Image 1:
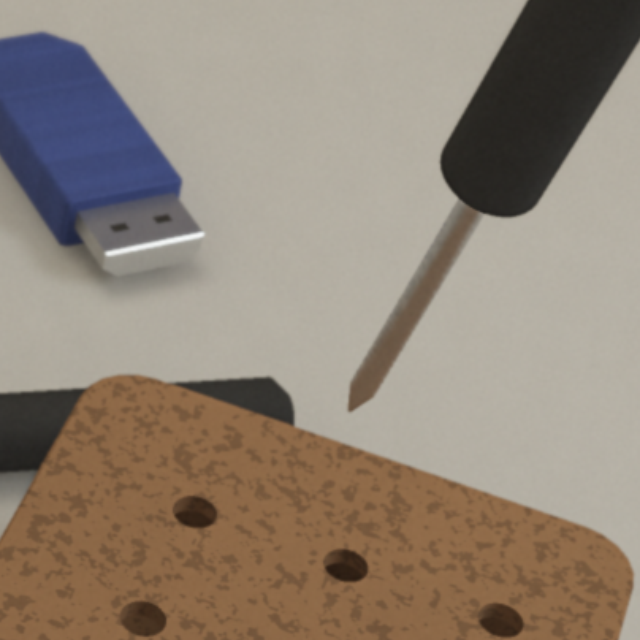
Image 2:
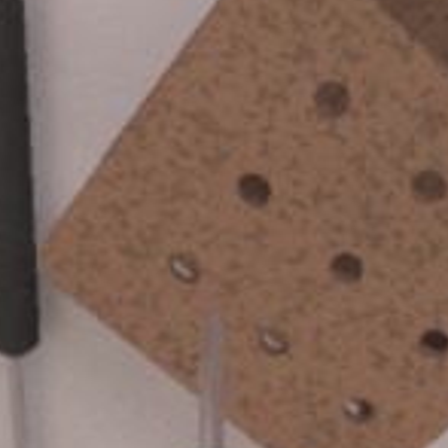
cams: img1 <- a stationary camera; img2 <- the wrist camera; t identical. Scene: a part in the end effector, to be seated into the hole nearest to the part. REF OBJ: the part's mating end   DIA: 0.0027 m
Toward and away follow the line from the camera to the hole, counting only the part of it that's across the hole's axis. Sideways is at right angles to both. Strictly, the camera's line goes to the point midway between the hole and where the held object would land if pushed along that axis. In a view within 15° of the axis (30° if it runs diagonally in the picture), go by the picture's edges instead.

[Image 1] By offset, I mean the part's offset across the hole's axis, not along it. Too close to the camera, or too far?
Too close.
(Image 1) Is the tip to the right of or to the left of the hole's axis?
Left
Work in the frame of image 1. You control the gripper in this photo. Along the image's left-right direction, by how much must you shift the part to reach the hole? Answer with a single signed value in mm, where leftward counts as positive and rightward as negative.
-3.4 mm
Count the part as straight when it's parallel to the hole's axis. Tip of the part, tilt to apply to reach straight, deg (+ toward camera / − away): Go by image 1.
11.2°
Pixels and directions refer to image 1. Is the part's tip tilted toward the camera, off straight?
No.
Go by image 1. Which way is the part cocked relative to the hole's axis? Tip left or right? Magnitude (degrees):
Left, 10.3°
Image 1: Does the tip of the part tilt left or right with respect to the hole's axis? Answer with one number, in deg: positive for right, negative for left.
-10.3
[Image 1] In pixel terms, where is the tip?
(349, 410)
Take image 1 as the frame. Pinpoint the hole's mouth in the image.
(345, 565)
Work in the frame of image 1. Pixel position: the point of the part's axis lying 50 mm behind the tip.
(546, 81)
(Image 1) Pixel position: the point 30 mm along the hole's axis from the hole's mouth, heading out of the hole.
(404, 343)
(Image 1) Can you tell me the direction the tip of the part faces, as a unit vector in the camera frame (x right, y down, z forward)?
[-0.24, 0.61, 0.75]
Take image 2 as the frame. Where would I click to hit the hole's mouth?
(253, 189)
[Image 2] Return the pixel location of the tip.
(212, 308)
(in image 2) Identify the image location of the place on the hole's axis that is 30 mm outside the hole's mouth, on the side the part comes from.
(191, 310)
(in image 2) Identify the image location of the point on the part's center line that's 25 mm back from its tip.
(211, 423)
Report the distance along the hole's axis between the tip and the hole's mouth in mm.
22.4 mm
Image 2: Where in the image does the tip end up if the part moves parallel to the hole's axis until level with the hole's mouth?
(256, 220)
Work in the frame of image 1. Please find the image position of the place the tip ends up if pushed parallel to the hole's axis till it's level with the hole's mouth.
(308, 573)
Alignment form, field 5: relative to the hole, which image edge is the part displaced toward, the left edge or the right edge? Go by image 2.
Right edge
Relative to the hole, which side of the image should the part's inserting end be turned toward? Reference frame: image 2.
Right
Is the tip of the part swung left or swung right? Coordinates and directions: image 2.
It's swung left.
